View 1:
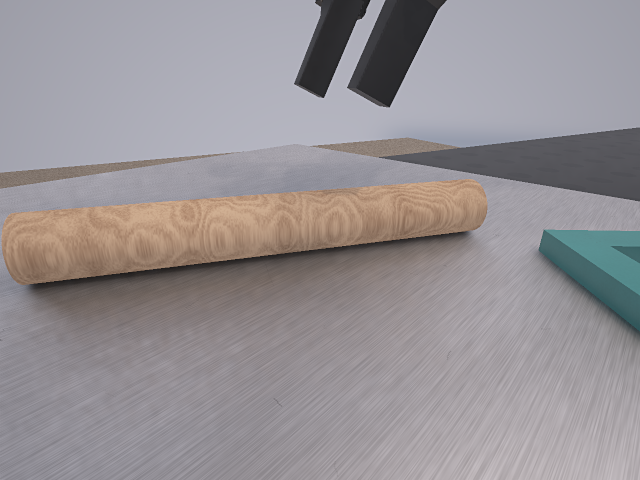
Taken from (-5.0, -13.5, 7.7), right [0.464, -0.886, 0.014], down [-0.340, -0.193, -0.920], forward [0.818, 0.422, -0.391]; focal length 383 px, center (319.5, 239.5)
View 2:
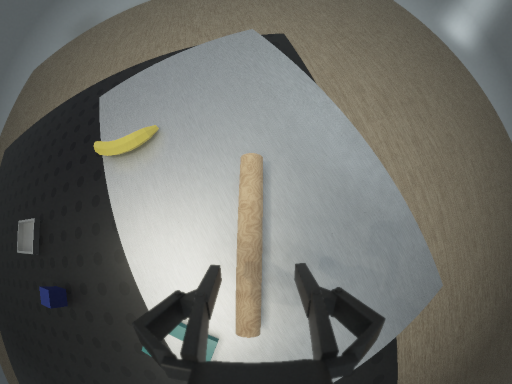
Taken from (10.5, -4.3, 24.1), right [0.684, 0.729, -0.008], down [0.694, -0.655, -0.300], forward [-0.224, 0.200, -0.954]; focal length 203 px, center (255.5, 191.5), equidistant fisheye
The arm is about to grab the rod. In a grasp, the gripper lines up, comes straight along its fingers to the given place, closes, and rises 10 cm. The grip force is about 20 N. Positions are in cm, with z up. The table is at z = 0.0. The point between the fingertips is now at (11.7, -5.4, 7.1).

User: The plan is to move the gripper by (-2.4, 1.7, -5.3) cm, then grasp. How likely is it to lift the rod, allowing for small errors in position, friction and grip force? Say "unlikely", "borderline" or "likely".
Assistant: likely

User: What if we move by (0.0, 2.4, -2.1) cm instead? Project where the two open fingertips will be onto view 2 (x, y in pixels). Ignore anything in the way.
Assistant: (243, 254) and (308, 252)

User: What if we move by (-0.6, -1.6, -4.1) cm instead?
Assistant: (212, 274) and (272, 274)
